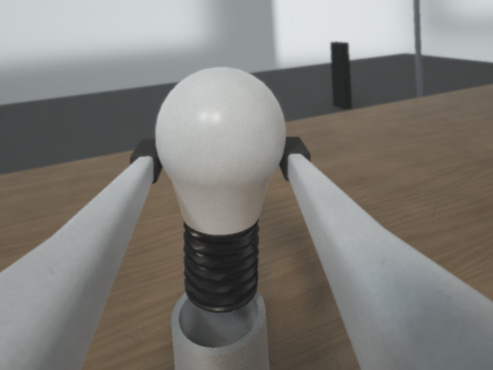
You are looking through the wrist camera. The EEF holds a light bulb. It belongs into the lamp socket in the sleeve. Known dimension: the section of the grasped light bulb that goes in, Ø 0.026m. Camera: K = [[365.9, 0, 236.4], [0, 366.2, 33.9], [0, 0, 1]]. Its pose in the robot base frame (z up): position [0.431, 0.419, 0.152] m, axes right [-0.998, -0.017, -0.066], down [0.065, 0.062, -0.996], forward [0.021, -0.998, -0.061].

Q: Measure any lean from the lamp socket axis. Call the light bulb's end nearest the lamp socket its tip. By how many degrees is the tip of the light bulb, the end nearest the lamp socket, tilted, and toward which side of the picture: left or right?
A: 3.8° to the left
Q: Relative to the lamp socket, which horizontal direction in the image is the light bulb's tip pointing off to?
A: Left
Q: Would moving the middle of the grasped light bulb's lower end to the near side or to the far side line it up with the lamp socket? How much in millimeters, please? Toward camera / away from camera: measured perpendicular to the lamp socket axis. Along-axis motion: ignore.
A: Near side, 0.6 mm
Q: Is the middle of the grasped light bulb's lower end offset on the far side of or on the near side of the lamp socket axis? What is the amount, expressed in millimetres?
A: Far side, 0.6 mm
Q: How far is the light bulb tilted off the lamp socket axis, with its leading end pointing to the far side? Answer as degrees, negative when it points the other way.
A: 0.0
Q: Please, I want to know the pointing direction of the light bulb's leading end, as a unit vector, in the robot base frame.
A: [0.07, 0.01, -1.00]
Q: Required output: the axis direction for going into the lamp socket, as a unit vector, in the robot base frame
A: [0.00, 0.00, -1.00]
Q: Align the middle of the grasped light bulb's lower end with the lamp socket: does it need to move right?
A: No
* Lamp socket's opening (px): (218, 311)
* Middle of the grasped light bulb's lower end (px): (221, 285)
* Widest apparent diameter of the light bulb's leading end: 68 px
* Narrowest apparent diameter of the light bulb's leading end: 50 px
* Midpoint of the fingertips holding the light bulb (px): (221, 150)
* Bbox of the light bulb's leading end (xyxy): [187, 262, 255, 312]
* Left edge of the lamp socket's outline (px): (178, 317)
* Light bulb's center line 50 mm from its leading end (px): (221, 142)
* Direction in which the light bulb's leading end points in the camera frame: [0.00, 1.00, 0.05]
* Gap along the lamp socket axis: 8.8 mm
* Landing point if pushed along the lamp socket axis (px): (223, 309)
